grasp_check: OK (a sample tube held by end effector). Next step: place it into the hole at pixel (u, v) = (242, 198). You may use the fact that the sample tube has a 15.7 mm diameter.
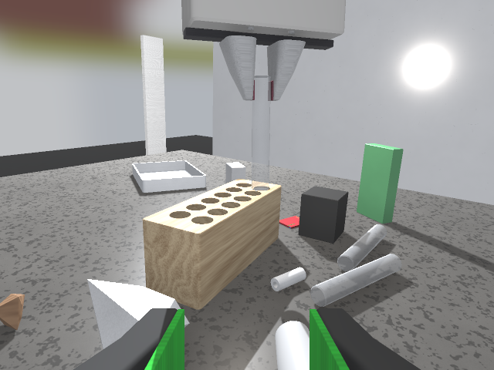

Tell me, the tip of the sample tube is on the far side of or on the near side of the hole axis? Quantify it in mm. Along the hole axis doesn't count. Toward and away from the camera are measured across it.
Hard to tell from this view: probably between 7.0 mm to the near side and 6.0 mm to the far side. I'd look again from closer, or from another side.
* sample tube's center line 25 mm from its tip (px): (260, 161)
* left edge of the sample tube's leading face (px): (252, 189)
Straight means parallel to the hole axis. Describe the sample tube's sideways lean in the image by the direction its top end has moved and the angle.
Left, 1.9°
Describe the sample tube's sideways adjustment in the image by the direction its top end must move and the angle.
Right, 1.9°
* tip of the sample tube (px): (260, 189)
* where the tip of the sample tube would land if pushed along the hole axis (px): (259, 198)
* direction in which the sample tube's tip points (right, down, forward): [0.00, 0.98, 0.19]
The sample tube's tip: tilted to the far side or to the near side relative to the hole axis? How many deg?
near side, 4.7 degrees
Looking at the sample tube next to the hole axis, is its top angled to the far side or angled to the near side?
far side
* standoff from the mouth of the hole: 8.4 mm
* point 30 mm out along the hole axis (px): (243, 166)
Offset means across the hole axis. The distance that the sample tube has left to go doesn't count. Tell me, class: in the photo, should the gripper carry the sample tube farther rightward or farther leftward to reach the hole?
It should carry it farther leftward.
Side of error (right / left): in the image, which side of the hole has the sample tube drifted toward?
Right
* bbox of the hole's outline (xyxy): [233, 195, 251, 201]
